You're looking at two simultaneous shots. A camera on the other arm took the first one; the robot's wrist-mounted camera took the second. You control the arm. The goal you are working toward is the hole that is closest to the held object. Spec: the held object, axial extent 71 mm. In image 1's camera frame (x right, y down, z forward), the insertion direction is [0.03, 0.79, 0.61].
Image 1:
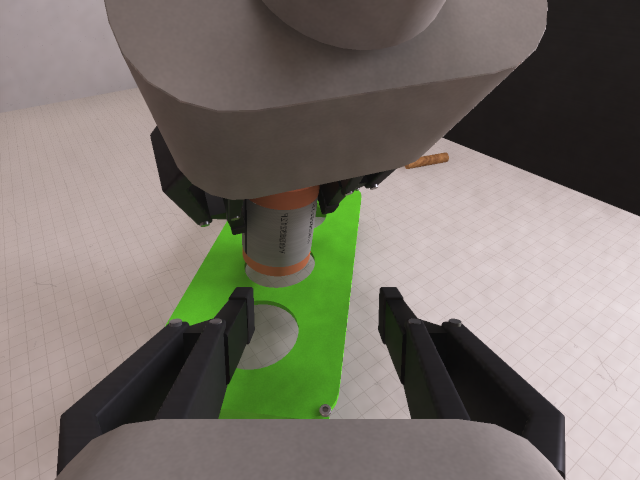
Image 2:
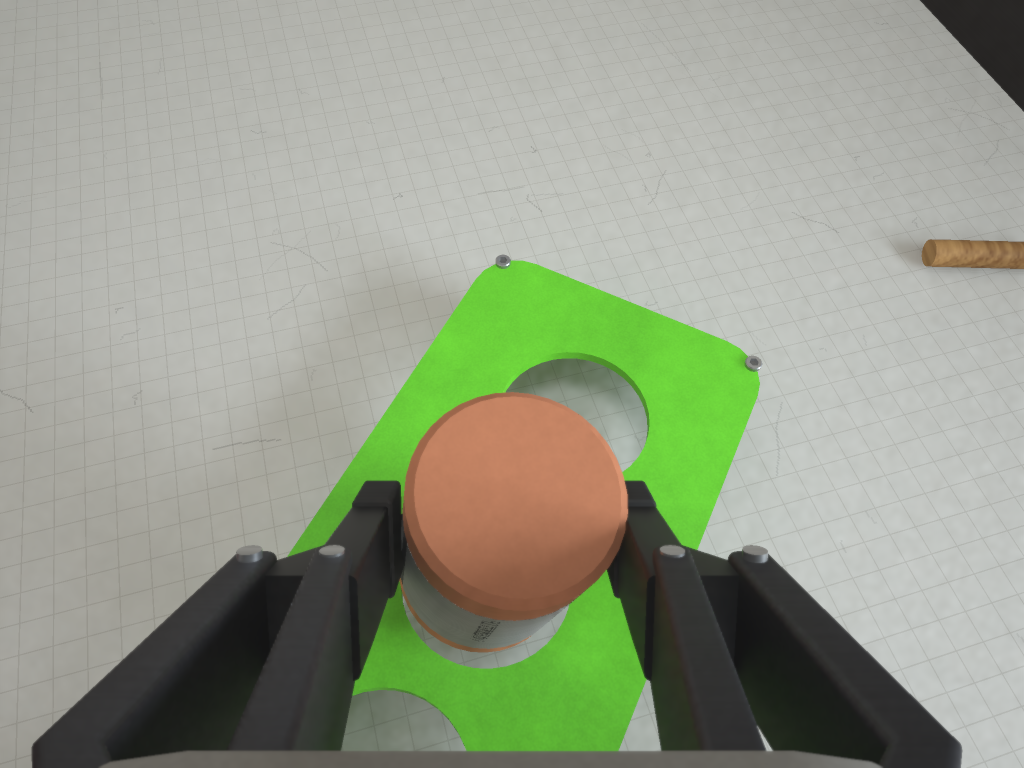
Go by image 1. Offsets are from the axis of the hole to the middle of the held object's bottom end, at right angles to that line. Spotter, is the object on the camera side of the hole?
No

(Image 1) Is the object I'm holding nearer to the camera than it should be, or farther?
It's farther than it should be.

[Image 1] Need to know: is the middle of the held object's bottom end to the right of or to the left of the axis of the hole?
Left

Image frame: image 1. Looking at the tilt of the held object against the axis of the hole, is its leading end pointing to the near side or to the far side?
Far side

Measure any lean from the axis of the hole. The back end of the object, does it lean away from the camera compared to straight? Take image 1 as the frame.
No

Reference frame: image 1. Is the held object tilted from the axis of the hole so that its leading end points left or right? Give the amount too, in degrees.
Left, 7.8°

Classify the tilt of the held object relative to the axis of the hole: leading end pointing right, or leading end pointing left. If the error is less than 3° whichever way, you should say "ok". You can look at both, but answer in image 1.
Left
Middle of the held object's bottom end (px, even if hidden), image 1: (276, 253)
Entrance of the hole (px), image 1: (279, 262)
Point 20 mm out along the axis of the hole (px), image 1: (277, 241)
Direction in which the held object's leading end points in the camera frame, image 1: [-0.12, 0.75, 0.65]
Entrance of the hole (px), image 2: (486, 579)
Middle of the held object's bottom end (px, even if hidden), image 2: (481, 567)
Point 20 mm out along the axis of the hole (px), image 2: (486, 557)
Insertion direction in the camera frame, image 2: [-0.02, 0.52, 0.85]
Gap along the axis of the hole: 7.9 mm
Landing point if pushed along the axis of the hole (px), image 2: (481, 575)
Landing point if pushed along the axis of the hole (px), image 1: (277, 262)
